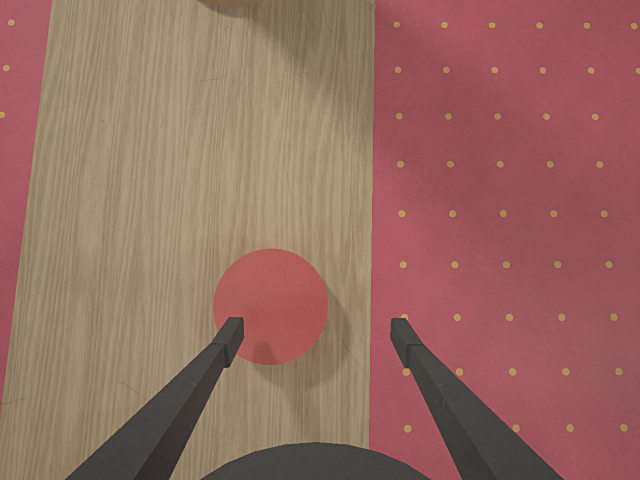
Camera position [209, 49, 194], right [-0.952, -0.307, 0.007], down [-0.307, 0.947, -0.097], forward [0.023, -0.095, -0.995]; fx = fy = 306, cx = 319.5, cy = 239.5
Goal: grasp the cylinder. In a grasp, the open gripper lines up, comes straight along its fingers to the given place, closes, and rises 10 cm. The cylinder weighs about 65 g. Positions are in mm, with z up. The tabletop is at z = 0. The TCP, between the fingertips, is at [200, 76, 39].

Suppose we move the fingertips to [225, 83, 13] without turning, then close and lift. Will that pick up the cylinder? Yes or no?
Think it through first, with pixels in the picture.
Open fingertips: [210, 317] and [335, 318]
Their height above the table: 13 mm
Way in: clear.
The fingers overlap it by 11 mm from their tips.
Width at the pads: 61 mm
Once gripped, the pads press on it about 5° from head-on.
Weight: about 65 g
Center of mass: [273, 303]
The pads can hold that.
Answer: Yes

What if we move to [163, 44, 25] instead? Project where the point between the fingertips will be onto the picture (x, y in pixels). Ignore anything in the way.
[399, 287]

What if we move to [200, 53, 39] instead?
[331, 282]
